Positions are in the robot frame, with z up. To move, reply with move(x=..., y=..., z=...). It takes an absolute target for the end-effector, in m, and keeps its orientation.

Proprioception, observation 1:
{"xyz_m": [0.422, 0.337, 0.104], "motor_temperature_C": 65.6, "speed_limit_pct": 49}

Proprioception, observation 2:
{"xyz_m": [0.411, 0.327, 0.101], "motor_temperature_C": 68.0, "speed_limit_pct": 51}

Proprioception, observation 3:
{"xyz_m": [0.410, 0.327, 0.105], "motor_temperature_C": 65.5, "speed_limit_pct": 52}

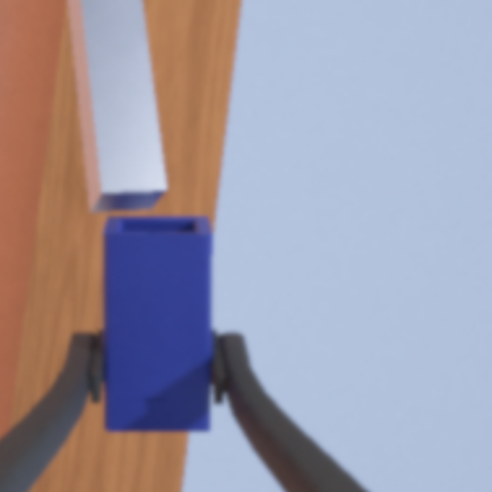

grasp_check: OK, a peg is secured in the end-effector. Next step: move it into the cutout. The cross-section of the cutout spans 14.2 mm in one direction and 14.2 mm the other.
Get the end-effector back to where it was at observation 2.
move(x=0.411, y=0.327, z=0.101)
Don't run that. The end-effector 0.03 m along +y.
move(x=0.410, y=0.357, z=0.105)
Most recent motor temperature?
65.5 C
